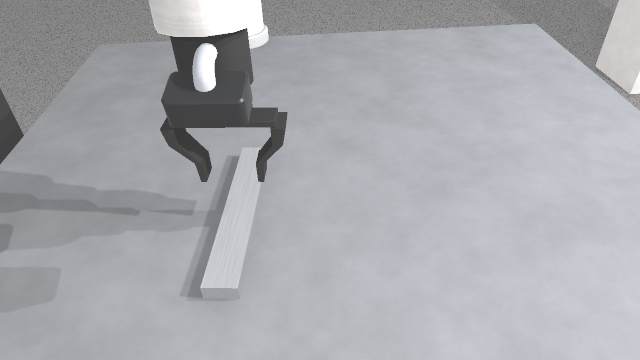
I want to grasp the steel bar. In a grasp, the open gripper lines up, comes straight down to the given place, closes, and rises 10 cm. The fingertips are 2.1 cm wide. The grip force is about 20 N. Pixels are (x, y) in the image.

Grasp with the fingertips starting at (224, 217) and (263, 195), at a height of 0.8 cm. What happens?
A finger hits the steel bar on the way in.
